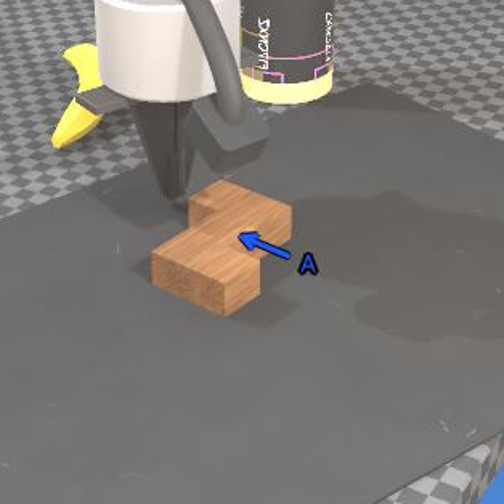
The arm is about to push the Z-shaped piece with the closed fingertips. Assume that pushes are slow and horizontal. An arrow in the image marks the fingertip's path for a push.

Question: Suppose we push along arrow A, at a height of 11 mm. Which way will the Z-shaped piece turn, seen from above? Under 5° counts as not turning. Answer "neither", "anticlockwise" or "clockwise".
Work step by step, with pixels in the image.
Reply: The push goes from [288, 255] to [242, 236].
In the image, it goes mostly left.
The center of mass is at [223, 244].
The push's line passes above the center of mass.
Pushing left, above the center of mass, turns it counterclockwise.
Answer: anticlockwise
